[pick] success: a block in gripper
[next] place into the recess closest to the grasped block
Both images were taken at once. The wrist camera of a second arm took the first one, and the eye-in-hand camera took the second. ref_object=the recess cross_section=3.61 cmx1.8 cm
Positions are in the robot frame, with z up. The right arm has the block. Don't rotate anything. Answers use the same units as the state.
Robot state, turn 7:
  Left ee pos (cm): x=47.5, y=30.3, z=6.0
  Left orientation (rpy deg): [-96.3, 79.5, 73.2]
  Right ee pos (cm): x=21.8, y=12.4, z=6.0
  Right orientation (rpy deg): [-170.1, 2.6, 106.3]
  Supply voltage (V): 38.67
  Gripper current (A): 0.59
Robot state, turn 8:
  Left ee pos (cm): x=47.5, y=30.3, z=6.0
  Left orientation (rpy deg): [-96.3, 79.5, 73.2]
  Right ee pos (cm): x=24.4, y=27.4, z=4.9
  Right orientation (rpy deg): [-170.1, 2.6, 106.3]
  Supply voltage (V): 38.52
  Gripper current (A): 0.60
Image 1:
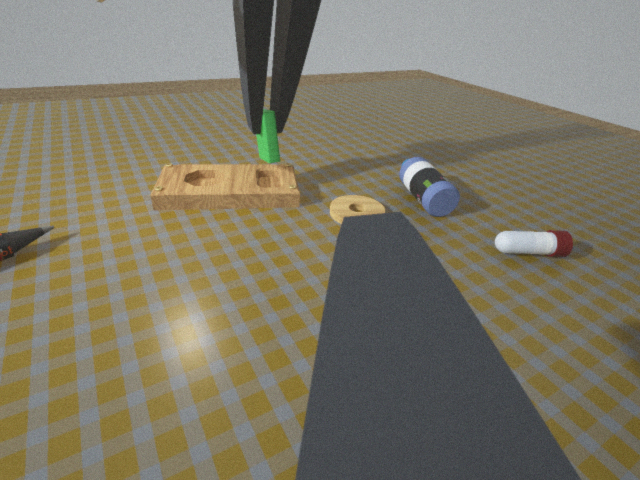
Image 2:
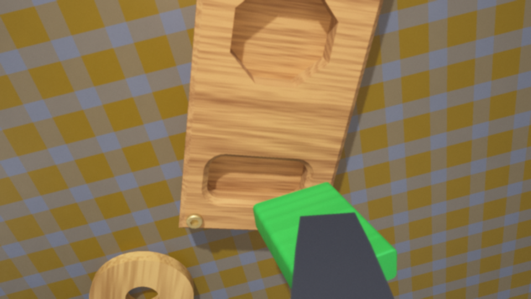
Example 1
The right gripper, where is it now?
x=24.4, y=27.4, z=4.9

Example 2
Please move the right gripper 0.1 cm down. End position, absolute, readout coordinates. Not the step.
x=24.4, y=27.4, z=4.8

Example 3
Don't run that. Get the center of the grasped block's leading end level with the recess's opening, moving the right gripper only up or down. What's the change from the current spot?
x=0.0, y=0.0, z=-1.1

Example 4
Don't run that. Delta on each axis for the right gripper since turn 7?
x=2.6, y=15.0, z=-1.1
